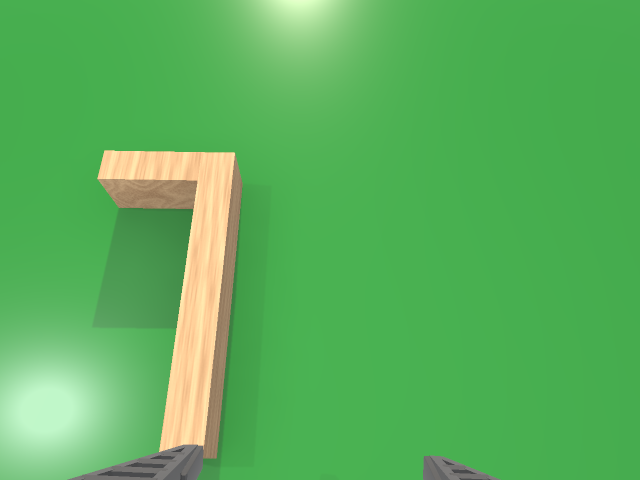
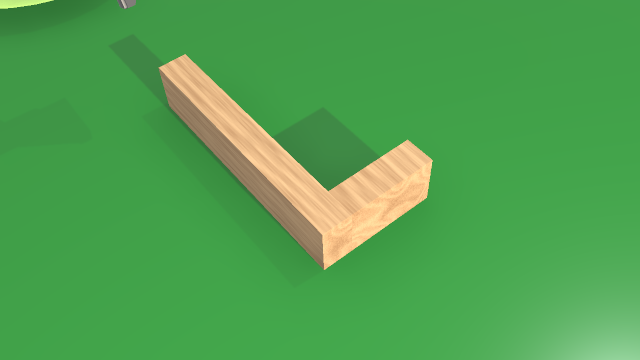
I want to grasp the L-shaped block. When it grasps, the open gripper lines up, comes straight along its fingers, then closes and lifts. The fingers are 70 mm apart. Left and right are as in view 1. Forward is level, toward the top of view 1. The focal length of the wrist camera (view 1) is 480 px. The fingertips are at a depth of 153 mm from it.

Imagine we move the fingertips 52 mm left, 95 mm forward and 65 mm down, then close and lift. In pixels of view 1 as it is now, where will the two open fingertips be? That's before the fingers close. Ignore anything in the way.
(149, 260) and (282, 266)

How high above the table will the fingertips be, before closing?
11 mm

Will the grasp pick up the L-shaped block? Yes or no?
Yes
